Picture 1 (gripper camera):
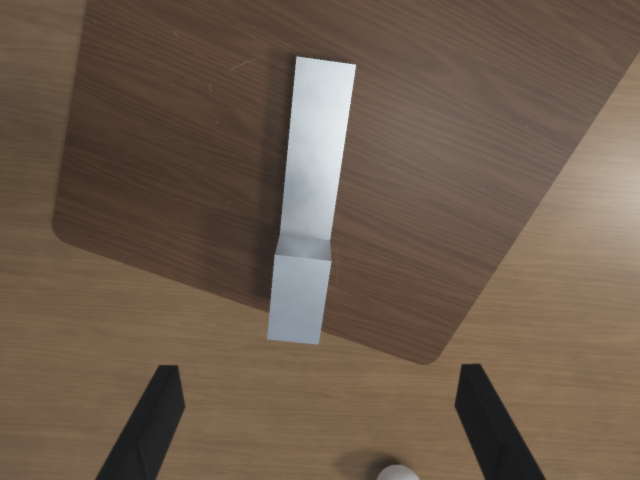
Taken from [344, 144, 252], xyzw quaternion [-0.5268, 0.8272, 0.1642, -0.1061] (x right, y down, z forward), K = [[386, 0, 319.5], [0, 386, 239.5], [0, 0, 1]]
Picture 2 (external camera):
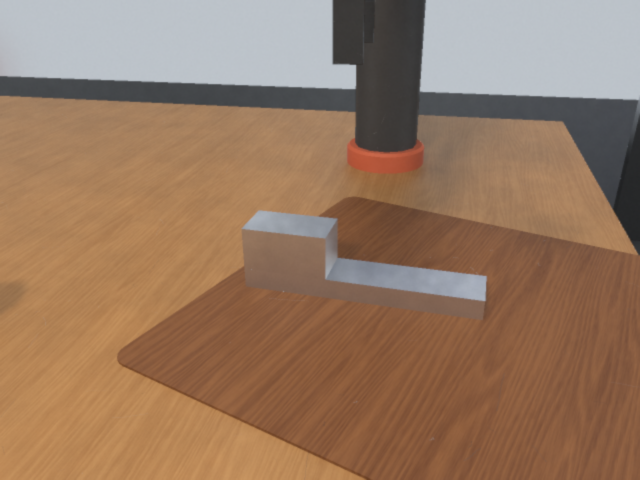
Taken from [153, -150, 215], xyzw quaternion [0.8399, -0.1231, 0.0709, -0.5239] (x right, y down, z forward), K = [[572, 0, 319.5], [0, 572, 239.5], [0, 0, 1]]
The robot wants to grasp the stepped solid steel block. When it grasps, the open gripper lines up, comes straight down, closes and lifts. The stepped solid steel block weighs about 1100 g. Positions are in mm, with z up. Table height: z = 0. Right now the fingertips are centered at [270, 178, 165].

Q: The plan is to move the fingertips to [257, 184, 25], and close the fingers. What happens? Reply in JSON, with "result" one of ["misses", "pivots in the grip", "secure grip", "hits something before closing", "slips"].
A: {"result": "secure grip"}

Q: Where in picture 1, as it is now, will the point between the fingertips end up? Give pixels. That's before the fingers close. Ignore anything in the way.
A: [320, 242]

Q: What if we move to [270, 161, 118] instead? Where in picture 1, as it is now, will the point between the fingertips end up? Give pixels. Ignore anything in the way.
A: [360, 282]

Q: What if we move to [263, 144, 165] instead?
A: [442, 362]
